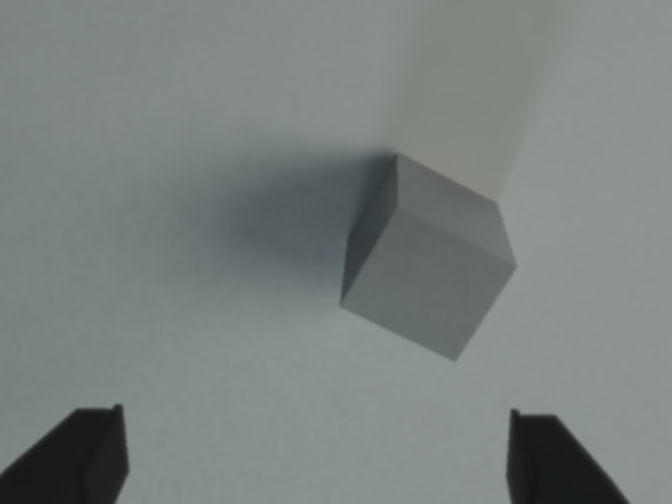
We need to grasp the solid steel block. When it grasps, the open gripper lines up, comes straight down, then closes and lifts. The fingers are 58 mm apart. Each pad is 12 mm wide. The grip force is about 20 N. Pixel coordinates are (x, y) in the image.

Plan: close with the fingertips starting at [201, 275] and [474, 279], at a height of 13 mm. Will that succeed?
No
